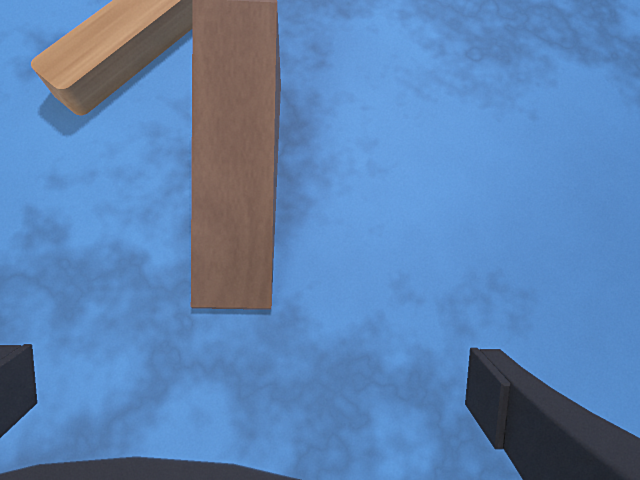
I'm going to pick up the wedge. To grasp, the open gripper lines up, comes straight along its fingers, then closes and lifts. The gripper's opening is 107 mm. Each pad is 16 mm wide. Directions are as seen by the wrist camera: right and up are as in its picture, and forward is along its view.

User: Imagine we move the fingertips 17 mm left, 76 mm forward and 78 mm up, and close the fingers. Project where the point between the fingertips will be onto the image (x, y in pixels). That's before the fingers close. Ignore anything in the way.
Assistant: (239, 131)

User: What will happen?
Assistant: It's held firmly, and lifts cleanly.
